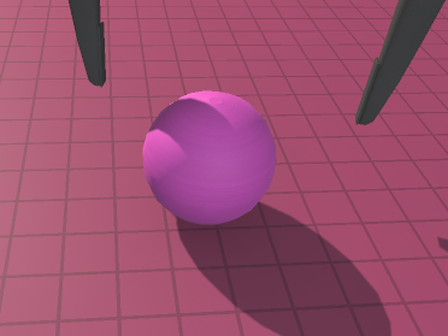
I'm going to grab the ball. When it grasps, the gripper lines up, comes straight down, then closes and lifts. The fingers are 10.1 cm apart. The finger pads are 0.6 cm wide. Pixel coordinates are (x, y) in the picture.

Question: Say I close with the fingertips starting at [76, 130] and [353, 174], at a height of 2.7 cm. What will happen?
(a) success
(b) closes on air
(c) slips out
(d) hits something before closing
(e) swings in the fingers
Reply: a
